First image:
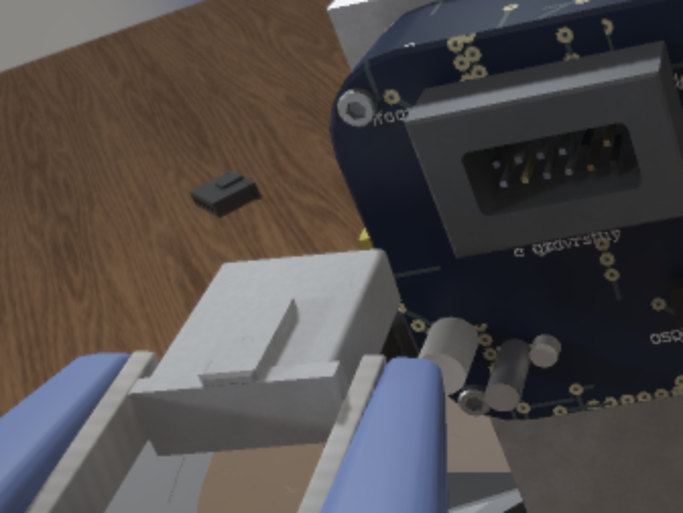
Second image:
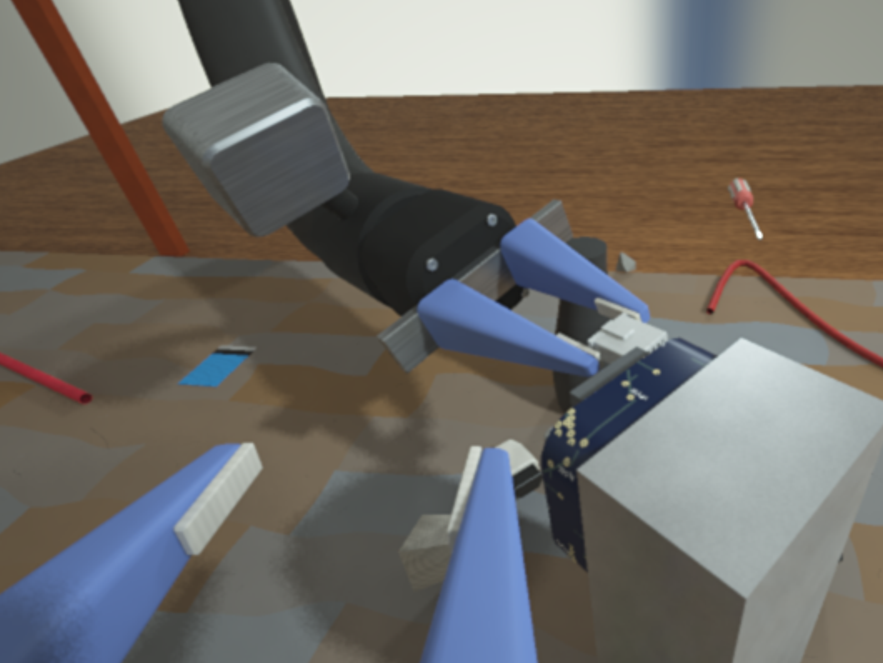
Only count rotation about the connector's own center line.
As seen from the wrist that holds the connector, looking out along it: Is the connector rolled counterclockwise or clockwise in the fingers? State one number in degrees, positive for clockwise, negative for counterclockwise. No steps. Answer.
-7
